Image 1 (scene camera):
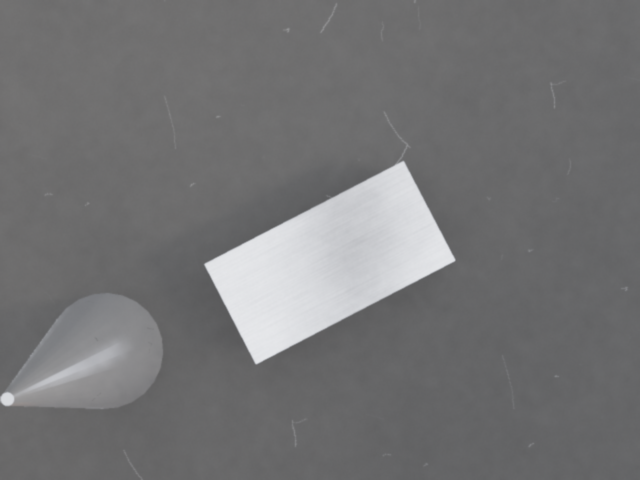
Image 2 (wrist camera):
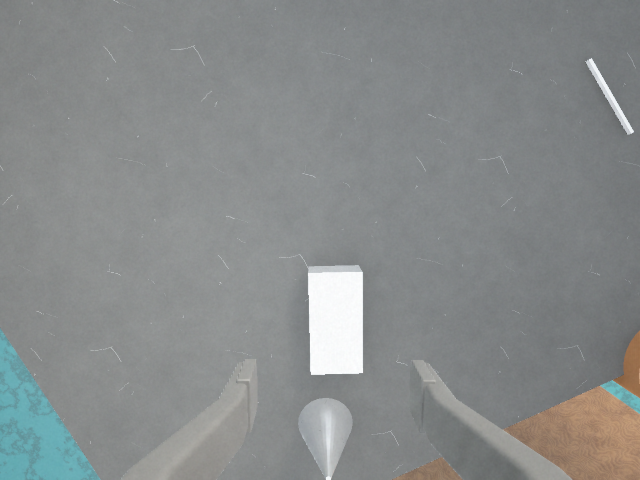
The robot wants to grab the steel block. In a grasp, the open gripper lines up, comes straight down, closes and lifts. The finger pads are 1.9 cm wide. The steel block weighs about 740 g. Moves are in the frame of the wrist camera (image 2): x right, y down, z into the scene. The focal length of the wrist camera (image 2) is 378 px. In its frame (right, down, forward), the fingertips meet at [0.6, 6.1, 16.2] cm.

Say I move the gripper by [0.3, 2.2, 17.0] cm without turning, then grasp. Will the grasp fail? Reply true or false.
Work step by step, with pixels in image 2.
Open fingertips: [293, 334] and [367, 335]
Their height above the table: 0.8 cm
Way in: clear.
The fingers overlap it by 1.7 cm from their tips.
Width at the pads: 4.3 cm
Once gripped, the pads press on it head-on.
Weight: about 740 g
Center of mass: [335, 318], 1.6 cm horizontally from the middle of where it's gripped
The pads can hold that.
Answer: false

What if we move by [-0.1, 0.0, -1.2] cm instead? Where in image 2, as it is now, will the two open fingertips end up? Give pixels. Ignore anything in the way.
[249, 395] and [413, 395]

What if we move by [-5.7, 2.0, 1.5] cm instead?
[140, 413] and [280, 414]

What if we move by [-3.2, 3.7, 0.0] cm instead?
[181, 470] and [333, 470]

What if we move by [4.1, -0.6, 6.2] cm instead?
[344, 333] and [453, 334]
